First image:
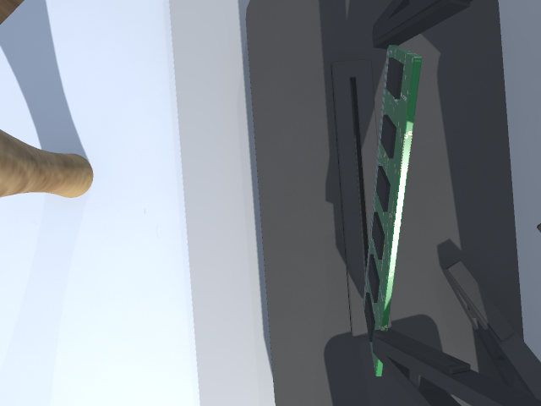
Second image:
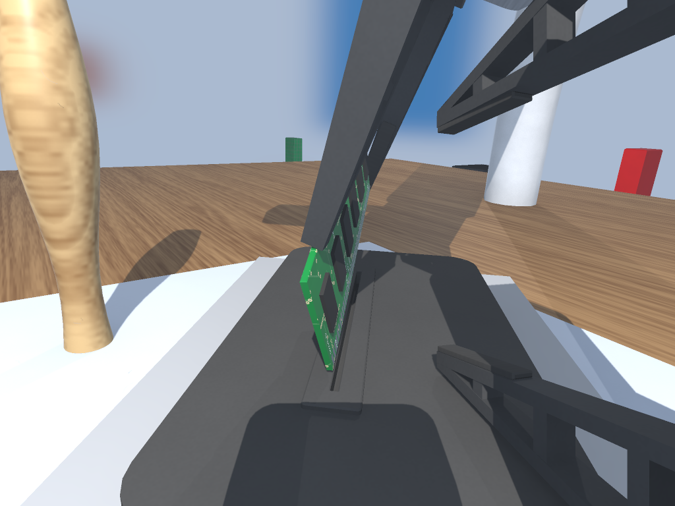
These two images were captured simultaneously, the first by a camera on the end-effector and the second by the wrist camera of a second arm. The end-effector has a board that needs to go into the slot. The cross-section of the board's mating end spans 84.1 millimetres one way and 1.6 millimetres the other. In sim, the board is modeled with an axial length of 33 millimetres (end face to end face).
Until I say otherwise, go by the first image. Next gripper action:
Swing the board's tail end 7 degrees right and 24 degrees up in the image, pivoting on its leading end. Twist it 4 degrees counterclockwise, as seen from its tail end. Move the board 2.0 mm down in the image. Then slide it straight in.

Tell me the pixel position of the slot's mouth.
x=362, y=198

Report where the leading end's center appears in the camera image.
x=376, y=190

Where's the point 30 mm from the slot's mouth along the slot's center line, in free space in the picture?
x=388, y=196

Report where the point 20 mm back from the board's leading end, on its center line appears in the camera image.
x=386, y=220

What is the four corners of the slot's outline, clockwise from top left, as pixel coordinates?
x=350, y=82, x=356, y=81, x=373, y=314, x=368, y=314

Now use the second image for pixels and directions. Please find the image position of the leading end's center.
x=353, y=259

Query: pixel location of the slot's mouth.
x=350, y=313

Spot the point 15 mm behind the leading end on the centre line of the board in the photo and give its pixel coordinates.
x=346, y=223

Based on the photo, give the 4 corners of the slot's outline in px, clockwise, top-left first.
x=356, y=271, x=361, y=272, x=338, y=386, x=330, y=385

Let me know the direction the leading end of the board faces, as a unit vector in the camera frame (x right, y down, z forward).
[0.16, 0.75, 0.65]

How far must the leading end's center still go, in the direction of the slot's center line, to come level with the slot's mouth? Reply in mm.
18.8 mm

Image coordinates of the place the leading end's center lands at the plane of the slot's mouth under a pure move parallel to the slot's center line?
x=350, y=311

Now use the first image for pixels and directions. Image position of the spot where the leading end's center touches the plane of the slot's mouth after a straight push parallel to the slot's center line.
x=361, y=192
